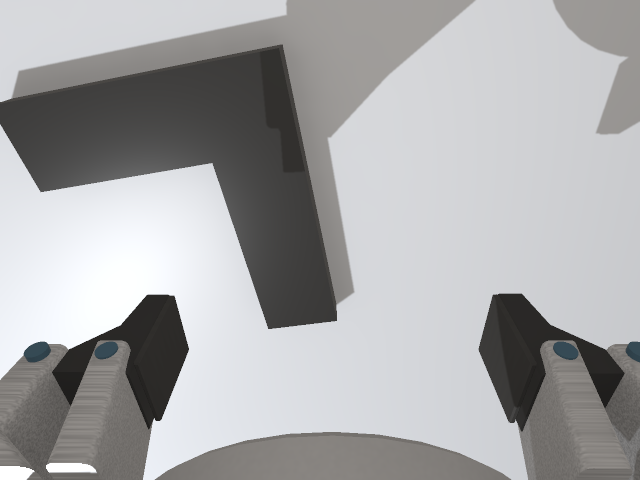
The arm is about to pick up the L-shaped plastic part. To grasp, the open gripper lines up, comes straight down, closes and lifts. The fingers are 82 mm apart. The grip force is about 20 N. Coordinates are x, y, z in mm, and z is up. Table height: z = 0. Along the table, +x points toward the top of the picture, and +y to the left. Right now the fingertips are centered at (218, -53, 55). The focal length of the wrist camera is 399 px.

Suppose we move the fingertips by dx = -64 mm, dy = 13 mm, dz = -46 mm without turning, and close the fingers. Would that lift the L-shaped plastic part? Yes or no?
No

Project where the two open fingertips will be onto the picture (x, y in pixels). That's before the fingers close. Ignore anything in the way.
(210, 355) and (390, 356)

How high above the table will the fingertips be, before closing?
8 mm

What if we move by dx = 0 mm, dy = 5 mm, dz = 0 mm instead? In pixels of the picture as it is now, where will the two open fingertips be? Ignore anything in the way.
(162, 322) and (464, 321)

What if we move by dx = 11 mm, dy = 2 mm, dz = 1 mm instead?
(165, 294) and (486, 293)

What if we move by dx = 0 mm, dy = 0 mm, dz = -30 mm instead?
(210, 261) and (455, 260)

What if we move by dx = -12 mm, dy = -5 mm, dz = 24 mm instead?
(180, 430) and (529, 433)
